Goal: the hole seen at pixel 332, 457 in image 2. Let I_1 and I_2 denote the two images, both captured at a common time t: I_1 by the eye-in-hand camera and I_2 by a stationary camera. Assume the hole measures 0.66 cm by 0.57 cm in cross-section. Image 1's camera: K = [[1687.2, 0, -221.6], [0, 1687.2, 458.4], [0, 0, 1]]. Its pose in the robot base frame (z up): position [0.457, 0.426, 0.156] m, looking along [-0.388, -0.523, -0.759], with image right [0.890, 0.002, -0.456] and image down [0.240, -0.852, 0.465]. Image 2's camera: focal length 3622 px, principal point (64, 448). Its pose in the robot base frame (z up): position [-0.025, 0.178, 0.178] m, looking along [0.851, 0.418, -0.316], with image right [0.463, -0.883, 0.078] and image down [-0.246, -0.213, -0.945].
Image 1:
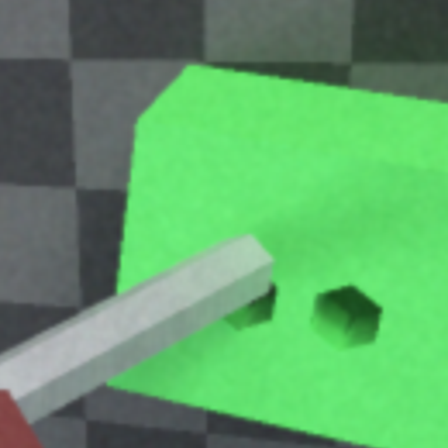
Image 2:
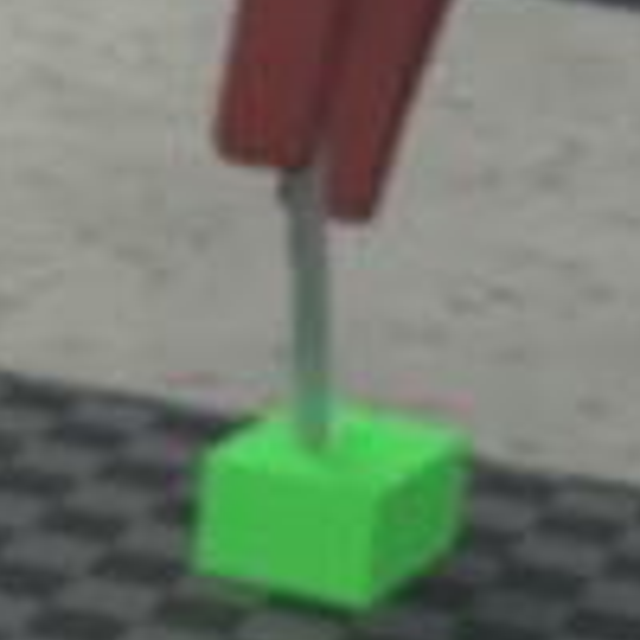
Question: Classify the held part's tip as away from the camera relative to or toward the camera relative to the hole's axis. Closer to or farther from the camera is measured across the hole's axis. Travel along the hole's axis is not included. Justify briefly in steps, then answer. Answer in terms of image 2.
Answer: Image 2: tip at (309, 443), hole at (332, 457)
Image 1: tip at (248, 263), hole at (242, 297)
Let g be the gap along the axis, d the offset away from image 2's camera, and s the offset to the right in image 2
s ≈ -3.5 mm
In image 2 it looks 1.7 mm out along the axis: 0.95 g + 0.31 d = 1.7
In image 1 it looks -2.7 mm out along the axis: 0.45 g - 0.6 d + 0.66 s = -2.7
Solving: g = 1.3 mm, d = 1.6 mm
Final answer: Away
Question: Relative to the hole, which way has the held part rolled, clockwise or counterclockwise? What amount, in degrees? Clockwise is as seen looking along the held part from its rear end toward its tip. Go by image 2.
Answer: 0 degrees
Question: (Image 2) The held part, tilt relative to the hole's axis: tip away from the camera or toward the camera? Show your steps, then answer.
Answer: If it were straight, the held part would be seen about 72° from end-on
It's seen about 50° from end-on
Its rear end leans 72 - 50 = 22° toward the camera, so its tip points away from the camera
Final answer: Away
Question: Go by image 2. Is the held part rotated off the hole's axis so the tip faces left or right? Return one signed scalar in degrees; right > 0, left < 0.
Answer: 5
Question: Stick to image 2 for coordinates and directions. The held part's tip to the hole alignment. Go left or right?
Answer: Right
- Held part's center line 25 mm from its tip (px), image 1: (53, 368)
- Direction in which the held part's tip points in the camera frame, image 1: [0.76, -0.39, 0.52]
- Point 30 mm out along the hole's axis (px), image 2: (353, 255)
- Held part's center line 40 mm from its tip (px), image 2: (307, 218)
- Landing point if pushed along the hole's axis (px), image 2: (308, 451)
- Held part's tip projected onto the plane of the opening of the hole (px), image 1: (252, 258)
